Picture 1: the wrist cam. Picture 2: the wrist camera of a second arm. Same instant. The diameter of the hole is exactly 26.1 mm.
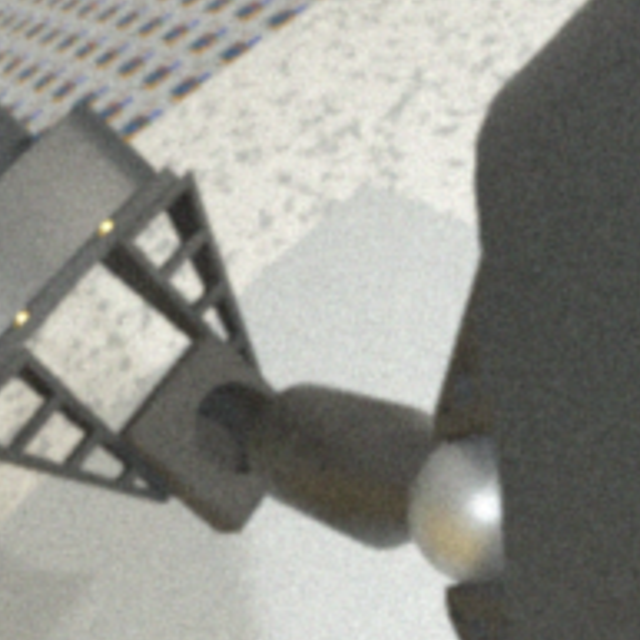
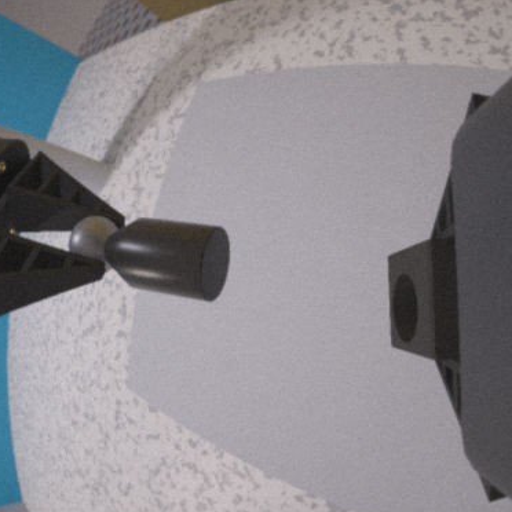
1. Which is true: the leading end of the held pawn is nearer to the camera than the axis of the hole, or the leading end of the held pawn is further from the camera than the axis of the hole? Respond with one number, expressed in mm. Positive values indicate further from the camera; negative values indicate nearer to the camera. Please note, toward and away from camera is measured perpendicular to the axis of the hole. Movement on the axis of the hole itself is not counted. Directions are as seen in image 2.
-0.9
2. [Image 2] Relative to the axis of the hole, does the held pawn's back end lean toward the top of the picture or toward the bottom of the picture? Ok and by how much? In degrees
Up, 9°
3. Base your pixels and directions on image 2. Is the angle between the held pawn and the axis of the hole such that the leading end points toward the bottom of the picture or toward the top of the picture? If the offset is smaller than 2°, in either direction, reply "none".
Down
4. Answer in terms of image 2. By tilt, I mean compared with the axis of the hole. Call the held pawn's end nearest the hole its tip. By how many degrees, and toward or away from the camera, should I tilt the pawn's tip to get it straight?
14 degrees, away from the camera.
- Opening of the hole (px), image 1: (238, 427)
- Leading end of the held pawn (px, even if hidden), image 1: (304, 444)
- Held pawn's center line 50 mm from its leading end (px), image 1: (456, 501)
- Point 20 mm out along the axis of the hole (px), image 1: (266, 418)
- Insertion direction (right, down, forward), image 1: [-0.50, 0.09, 0.86]
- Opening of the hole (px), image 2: (404, 308)
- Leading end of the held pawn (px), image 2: (216, 264)
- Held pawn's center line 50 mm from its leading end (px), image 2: (106, 247)
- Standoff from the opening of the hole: 67.3 mm
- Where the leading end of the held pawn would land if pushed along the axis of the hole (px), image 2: (404, 262)
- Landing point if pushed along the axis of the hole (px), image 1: (198, 470)
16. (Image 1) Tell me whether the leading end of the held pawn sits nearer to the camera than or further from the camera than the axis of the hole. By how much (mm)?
Nearer, 14.8 mm
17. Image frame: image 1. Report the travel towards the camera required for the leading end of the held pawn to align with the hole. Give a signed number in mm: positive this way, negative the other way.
-14.8
